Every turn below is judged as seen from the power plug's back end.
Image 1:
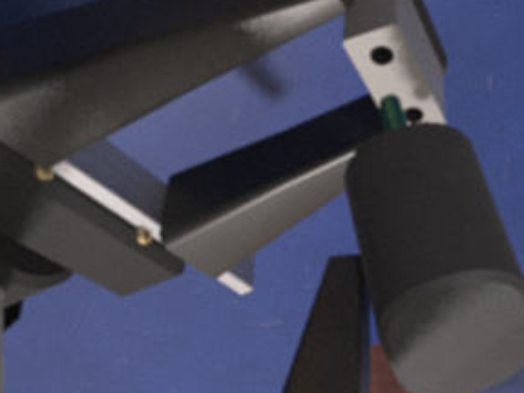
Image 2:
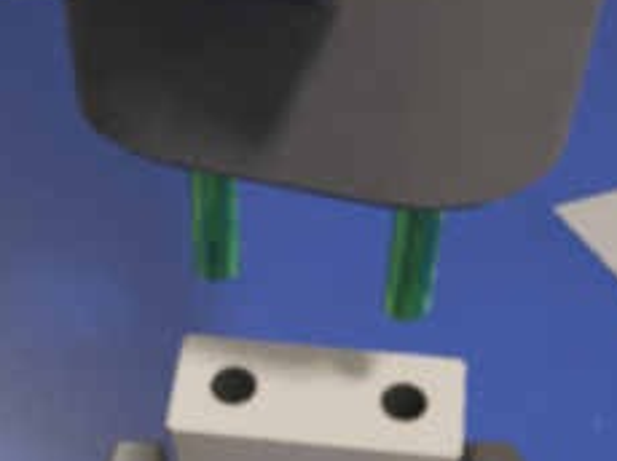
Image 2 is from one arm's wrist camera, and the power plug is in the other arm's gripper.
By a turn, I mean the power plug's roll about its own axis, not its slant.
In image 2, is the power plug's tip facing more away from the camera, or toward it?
away

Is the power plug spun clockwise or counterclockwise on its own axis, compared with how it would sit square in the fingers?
counterclockwise
